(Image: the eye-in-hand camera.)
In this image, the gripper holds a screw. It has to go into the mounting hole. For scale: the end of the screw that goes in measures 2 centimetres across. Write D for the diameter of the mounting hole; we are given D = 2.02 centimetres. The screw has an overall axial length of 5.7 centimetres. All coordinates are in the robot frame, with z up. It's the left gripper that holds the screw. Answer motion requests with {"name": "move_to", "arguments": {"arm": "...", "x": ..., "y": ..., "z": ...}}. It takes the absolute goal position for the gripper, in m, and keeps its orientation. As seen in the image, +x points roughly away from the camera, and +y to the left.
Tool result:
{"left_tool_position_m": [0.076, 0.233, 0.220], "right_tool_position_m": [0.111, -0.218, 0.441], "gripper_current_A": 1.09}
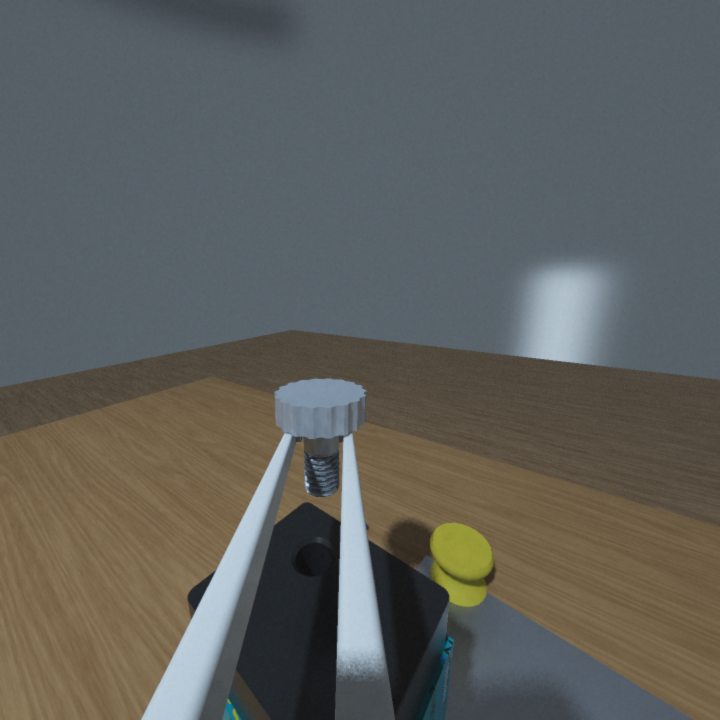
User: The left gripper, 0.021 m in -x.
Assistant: {"name": "move_to", "arguments": {"arm": "left", "x": 0.055, "y": 0.233, "z": 0.220}}
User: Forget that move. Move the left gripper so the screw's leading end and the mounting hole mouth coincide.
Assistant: {"name": "move_to", "arguments": {"arm": "left", "x": 0.061, "y": 0.238, "z": 0.189}}
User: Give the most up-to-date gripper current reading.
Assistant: 1.09 A
